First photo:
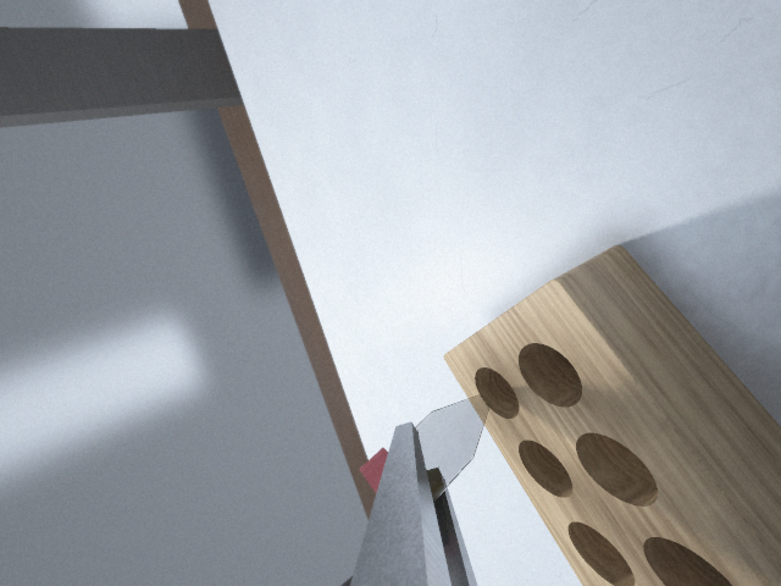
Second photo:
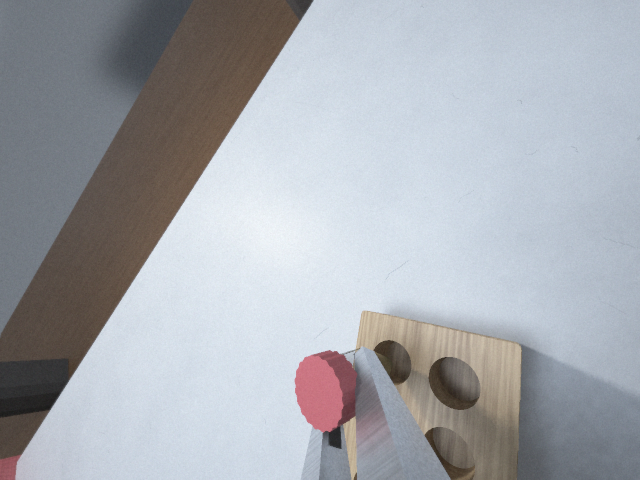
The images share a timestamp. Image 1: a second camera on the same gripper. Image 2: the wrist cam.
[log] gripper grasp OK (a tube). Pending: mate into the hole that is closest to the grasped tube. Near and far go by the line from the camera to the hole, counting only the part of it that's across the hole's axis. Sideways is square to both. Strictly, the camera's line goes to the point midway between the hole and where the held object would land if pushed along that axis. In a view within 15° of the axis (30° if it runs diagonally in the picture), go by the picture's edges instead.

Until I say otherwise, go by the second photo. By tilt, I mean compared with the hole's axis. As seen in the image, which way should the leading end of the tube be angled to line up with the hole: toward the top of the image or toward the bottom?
bottom
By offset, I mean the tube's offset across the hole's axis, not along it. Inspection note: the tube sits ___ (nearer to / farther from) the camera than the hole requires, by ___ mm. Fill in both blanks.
Nearer to, 1.1 mm
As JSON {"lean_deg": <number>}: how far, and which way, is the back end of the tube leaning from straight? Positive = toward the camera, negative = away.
{"lean_deg": -13}
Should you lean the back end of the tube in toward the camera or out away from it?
toward
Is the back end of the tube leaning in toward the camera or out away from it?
away
